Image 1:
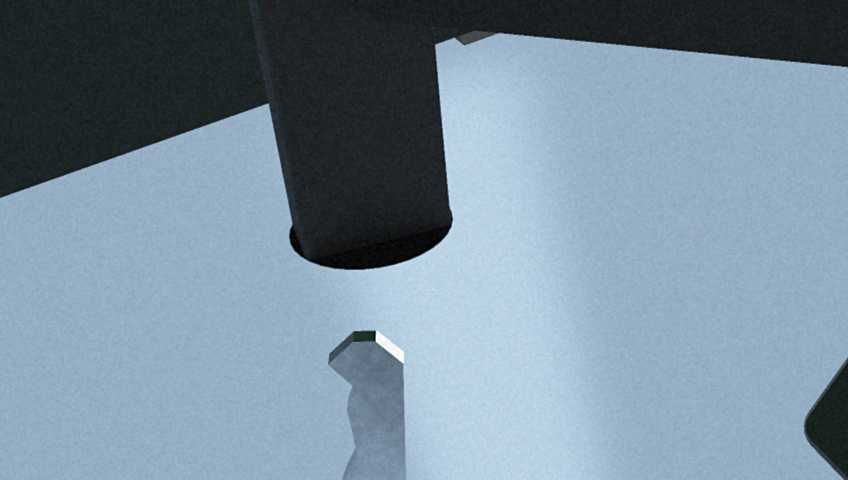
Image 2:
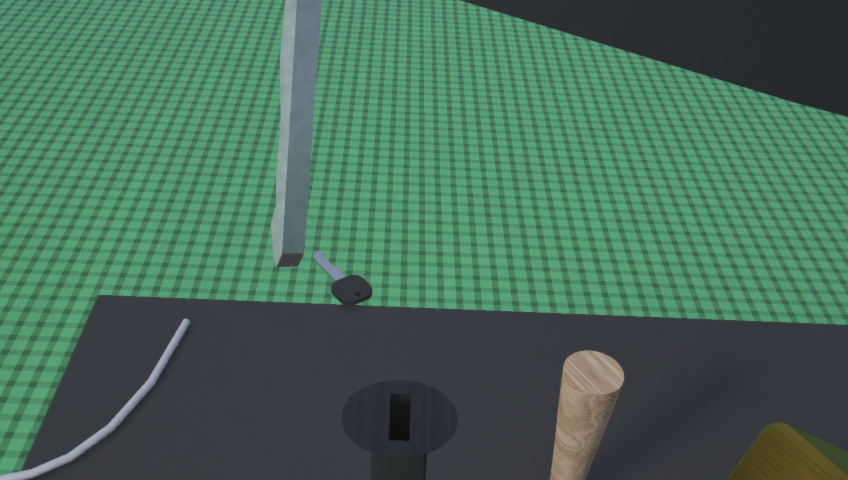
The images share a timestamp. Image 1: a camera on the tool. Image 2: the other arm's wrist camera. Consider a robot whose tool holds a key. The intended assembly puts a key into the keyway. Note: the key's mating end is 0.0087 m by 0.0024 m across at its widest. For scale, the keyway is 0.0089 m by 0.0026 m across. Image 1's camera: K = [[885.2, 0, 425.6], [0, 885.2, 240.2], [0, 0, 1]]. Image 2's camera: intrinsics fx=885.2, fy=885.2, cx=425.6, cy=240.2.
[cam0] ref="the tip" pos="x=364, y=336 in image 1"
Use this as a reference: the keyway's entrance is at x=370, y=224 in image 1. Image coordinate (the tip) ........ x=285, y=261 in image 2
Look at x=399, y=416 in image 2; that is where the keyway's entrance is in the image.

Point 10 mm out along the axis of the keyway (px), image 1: x=383, y=314
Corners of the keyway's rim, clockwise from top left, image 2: x=390, y=393, x=410, y=394, x=409, y=441, x=388, y=440

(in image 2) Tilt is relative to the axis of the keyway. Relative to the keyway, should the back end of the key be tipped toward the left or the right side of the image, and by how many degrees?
Toward the left side, 5 degrees

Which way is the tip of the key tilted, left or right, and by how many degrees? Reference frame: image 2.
Left, 5 degrees
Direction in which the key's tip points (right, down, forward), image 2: [-0.12, 0.92, 0.38]
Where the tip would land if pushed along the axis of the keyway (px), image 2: x=291, y=413
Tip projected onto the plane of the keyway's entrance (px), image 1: x=337, y=163
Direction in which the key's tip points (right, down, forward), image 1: [-0.01, -0.90, -0.43]

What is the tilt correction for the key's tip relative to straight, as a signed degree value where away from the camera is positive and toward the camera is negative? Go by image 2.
+6°

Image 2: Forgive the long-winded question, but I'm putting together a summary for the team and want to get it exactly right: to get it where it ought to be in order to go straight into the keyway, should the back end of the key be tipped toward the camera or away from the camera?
Toward
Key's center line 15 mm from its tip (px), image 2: x=293, y=134

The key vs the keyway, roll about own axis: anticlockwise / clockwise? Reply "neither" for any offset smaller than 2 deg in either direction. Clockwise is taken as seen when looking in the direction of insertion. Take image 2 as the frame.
Anticlockwise

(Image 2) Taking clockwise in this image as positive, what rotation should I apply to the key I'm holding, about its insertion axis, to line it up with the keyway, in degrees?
+16°
